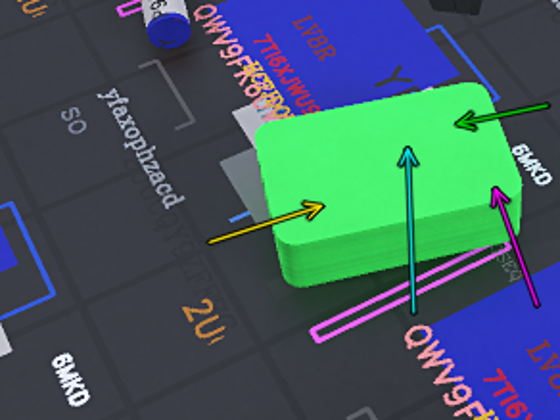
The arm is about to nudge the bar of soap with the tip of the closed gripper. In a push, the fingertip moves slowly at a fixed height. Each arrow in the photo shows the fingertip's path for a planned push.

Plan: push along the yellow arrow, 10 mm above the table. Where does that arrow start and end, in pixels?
From (209, 242) to (321, 206)

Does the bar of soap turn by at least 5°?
No.
